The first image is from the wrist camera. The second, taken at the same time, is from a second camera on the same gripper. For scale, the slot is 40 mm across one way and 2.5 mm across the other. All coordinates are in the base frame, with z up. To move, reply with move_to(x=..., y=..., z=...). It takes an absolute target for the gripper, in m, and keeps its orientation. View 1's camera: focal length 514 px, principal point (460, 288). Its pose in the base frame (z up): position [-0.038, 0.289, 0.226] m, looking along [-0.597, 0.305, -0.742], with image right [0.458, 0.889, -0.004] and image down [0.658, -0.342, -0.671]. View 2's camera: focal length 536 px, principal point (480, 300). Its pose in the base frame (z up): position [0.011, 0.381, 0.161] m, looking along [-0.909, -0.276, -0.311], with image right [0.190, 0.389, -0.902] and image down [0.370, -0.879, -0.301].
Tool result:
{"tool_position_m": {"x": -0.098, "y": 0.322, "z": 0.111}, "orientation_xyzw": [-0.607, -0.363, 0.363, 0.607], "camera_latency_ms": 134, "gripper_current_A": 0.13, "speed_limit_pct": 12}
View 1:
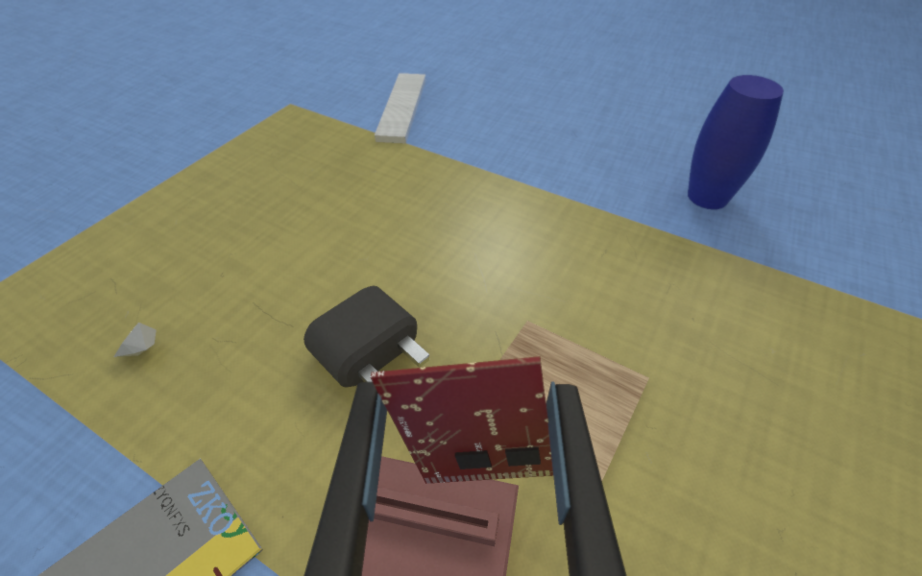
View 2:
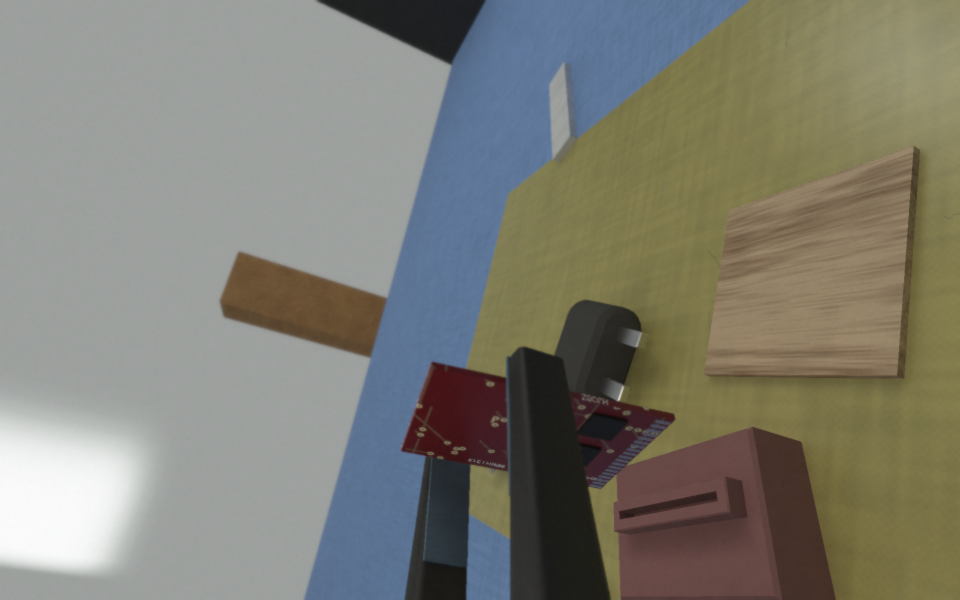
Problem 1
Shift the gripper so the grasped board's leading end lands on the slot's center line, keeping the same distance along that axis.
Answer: move_to(x=-0.105, y=0.304, z=0.111)
